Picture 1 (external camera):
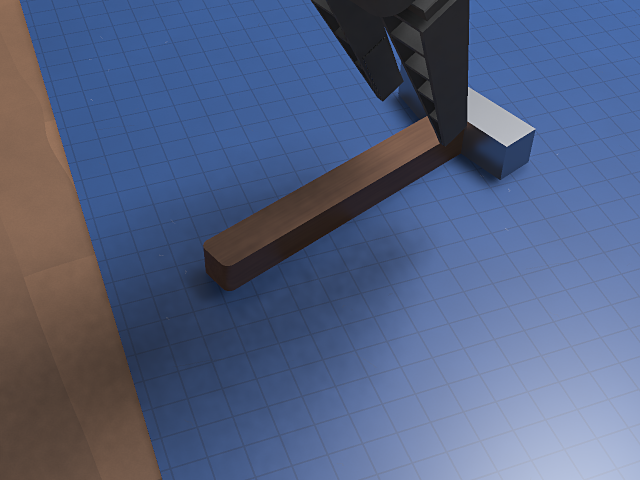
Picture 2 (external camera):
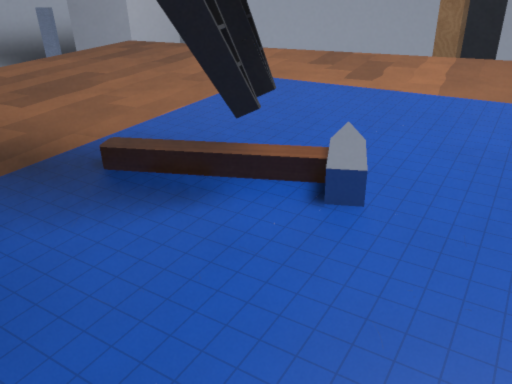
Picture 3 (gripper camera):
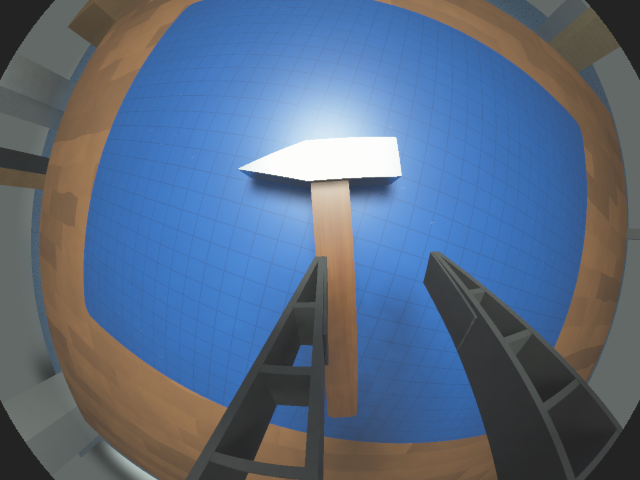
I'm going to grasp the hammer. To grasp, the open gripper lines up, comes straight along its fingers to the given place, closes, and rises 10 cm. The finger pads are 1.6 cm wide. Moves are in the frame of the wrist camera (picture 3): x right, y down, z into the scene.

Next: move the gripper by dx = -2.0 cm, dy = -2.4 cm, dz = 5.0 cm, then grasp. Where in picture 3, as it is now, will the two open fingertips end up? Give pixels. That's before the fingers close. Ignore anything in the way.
[293, 223] and [361, 221]

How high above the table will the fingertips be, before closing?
0.8 cm

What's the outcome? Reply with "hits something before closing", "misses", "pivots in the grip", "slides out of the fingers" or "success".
success

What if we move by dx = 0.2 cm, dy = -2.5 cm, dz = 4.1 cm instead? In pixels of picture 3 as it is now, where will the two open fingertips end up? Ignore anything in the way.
[327, 220] and [398, 218]

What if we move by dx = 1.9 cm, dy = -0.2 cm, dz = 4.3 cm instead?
[355, 259] and [421, 256]

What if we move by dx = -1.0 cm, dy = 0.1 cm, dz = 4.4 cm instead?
[307, 264] and [378, 261]

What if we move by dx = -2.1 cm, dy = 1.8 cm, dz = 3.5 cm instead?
[288, 293] and [363, 291]

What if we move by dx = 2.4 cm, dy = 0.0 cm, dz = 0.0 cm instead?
[383, 271] and [467, 265]

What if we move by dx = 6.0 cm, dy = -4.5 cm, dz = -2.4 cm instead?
[482, 158] and [542, 171]

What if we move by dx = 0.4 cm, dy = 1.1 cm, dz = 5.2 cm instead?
[330, 278] and [395, 275]
